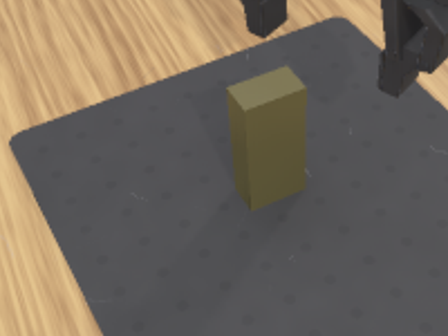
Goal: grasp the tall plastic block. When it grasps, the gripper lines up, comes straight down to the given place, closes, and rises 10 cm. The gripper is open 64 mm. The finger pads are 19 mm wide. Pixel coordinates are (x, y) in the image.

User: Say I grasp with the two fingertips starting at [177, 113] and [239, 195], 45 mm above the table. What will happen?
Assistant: The fingers miss it, and close on air.
